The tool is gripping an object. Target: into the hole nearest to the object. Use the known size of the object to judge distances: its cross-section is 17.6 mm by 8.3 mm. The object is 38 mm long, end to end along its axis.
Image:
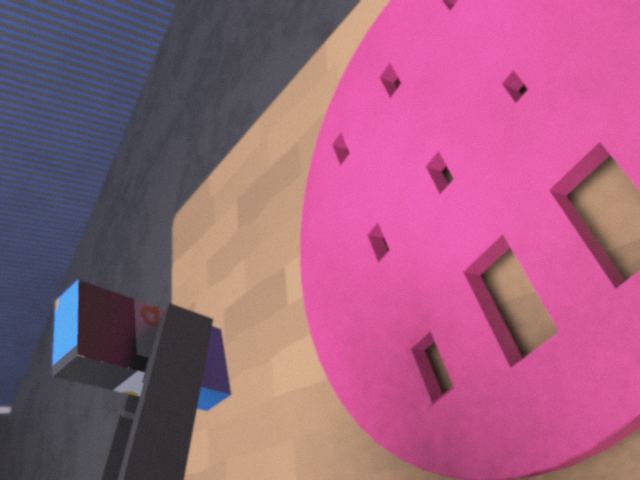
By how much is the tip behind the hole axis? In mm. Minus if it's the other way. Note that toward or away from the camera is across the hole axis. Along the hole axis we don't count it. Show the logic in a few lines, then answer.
Tip at [214, 369], hole at [427, 366]
Gap along the axis ≈ 79.3 mm
Pushed straight in, it lands at [454, 382]
Its miss has a component of 27.1 px toward the viewer
Scale that way ≈ 2.3 px/mm
Offset = 27.1 / 2.3 = 11.8 mm
So: -11.8
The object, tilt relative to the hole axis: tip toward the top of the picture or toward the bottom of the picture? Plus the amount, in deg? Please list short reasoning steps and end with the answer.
Tip at [214, 369]
30 mm back along its center line: [101, 336]
If it were straight, that would be at [82, 361]
The difference has a component of 25.9 px toward the top of the picture
At about 4.97 px/mm, that's 25.9 / 4.97 = 5.2 mm
Its rear end leans asin(5.2 / 30) = 10° that way, so its tip points toward the bottom of the picture
So: 10° down
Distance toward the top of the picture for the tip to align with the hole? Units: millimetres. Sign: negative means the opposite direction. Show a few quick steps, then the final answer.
Tip at [214, 369], hole at [427, 366]
Gap along the axis ≈ 79.3 mm
Pushed straight in, it lands at [454, 382]
Its miss has a component of 14.7 px toward the bottom of the picture
Scale that way ≈ 3.26 px/mm
Offset = 14.7 / 3.26 = 4.5 mm
So: 4.5
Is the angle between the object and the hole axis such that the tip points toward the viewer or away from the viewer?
away
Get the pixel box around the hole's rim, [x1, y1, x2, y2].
[407, 330, 450, 403]
